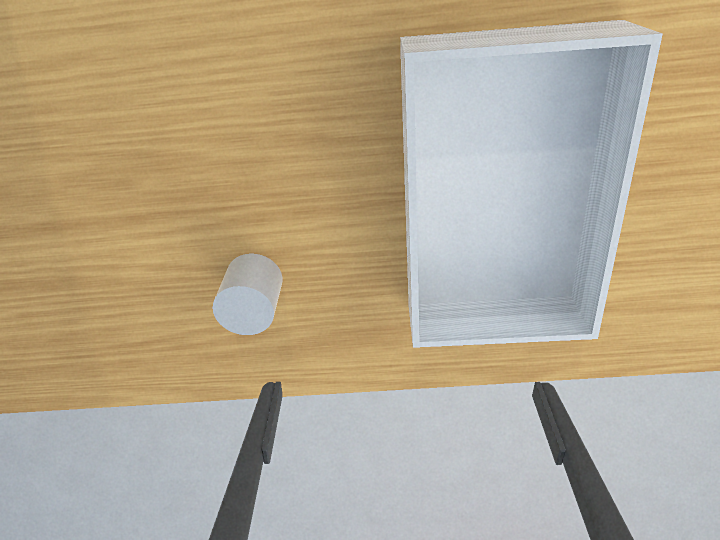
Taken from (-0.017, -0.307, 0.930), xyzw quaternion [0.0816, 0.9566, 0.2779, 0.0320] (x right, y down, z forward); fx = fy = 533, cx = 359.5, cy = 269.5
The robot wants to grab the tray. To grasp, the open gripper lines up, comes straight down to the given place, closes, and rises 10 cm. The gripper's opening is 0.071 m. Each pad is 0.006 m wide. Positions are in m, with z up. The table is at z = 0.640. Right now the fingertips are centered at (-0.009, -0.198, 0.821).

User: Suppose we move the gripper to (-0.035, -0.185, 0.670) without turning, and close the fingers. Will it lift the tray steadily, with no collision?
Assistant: Yes.

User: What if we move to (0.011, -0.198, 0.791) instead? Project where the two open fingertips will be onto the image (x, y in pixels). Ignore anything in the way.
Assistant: (235, 330) and (447, 330)

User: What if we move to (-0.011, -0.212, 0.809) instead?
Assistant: (282, 321) and (529, 321)

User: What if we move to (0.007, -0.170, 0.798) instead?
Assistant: (266, 404) and (469, 404)

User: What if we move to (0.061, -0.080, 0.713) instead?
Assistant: (241, 413) and (363, 413)

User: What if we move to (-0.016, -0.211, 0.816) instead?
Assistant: (295, 339) and (552, 338)

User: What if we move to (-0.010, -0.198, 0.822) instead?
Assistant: (283, 390) and (536, 391)

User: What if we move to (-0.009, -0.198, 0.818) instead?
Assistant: (283, 381) and (530, 381)
